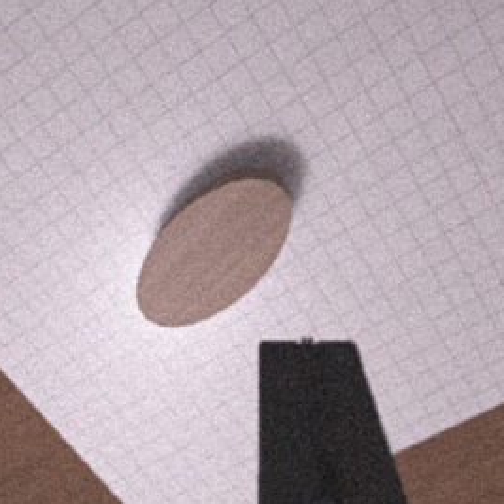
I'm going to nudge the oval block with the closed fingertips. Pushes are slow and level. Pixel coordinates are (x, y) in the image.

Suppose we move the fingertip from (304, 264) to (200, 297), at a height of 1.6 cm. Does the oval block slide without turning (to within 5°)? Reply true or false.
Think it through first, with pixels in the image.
In the image, it goes mostly left.
The center of mass is at (213, 247).
The push's line passes below the center of mass.
Pushing left, below the center of mass, turns it clockwise.
Answer: false
